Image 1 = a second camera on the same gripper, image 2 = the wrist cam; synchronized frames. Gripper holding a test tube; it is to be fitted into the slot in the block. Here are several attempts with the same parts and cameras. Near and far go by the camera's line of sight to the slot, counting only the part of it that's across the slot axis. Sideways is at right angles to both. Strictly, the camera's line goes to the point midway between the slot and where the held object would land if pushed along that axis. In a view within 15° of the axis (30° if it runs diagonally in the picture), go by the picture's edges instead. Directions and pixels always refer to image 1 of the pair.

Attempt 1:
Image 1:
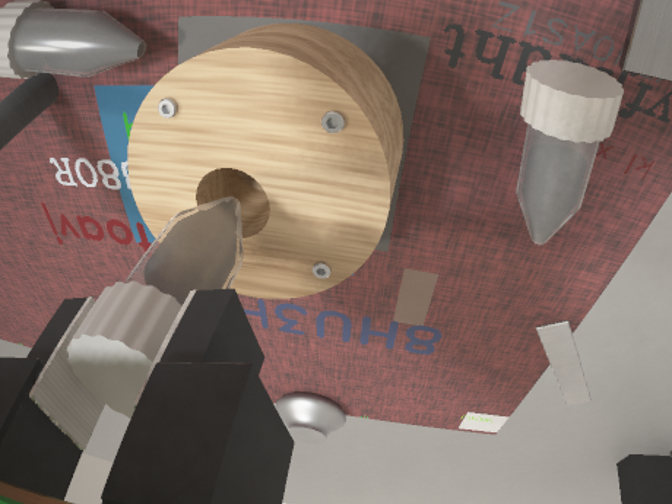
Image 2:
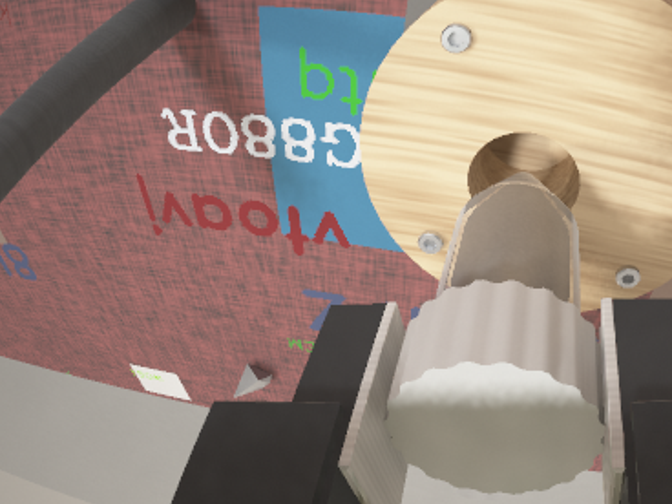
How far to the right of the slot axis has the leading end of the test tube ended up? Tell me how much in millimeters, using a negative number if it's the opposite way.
0.0

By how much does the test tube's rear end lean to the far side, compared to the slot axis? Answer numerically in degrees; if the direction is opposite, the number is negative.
0.0

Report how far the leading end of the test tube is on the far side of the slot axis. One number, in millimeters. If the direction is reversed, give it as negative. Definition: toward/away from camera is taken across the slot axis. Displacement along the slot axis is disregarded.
0.0
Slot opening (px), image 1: (231,204)
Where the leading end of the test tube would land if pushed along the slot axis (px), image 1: (231,204)
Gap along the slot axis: 0.1 mm

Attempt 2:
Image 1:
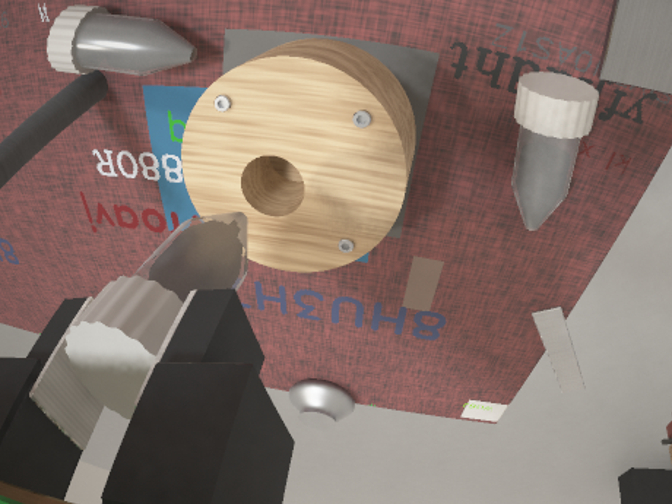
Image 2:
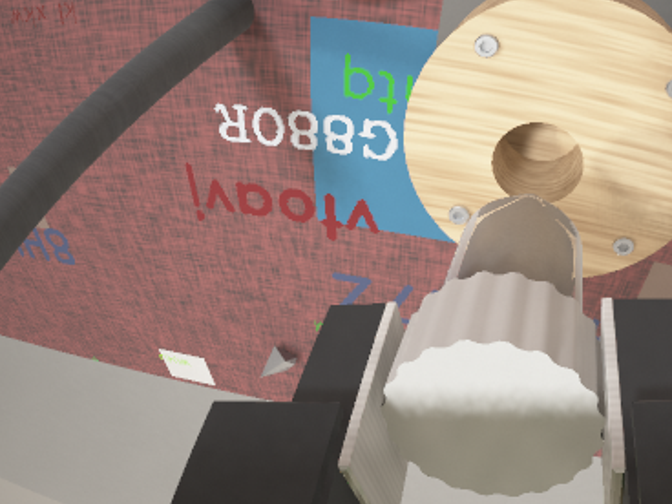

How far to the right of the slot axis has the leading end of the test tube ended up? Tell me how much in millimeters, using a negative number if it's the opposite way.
-2.5

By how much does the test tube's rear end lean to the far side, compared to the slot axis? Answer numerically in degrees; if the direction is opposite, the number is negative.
-2.3

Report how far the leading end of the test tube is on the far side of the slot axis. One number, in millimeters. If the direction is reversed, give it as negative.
-2.2
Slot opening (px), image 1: (272,187)
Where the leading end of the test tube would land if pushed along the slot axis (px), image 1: (269,178)
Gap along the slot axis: 28.7 mm

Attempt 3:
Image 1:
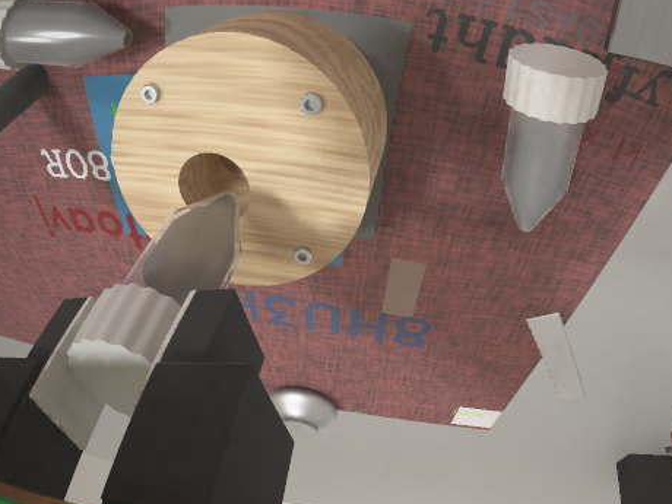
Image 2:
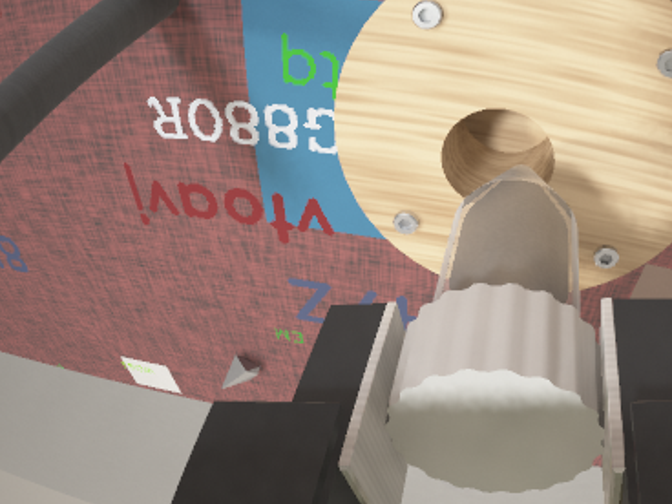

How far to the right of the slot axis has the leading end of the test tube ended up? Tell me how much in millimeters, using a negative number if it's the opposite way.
5.8

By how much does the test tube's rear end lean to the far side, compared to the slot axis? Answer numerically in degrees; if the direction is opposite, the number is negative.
1.2
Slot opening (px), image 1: (213,189)
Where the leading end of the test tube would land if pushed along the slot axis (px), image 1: (230,197)
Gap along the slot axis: 1.4 mm

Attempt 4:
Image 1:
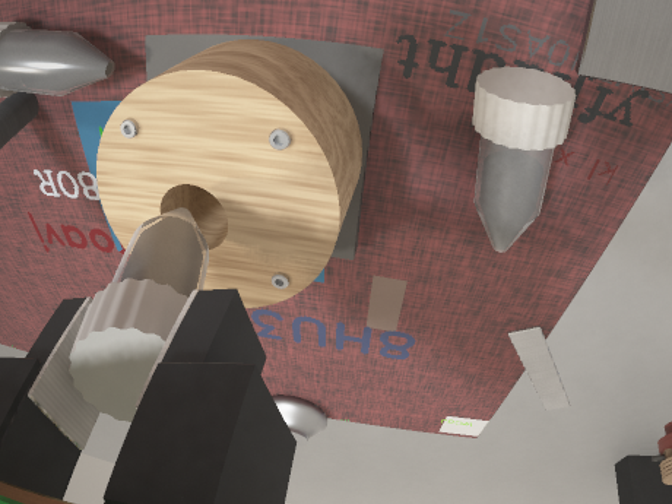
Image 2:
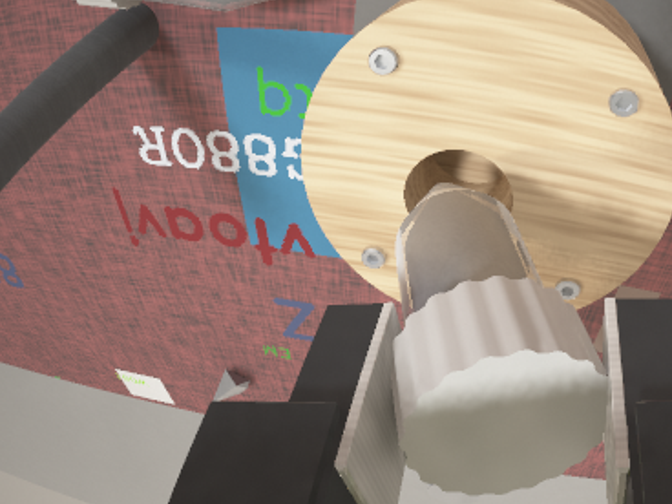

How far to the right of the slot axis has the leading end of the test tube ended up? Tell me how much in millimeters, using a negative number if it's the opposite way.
-3.4

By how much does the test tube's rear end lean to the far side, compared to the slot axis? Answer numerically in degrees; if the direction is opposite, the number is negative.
-14.2
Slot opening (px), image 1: (193,218)
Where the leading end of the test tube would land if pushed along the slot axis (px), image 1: (184,213)
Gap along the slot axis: 1.3 mm
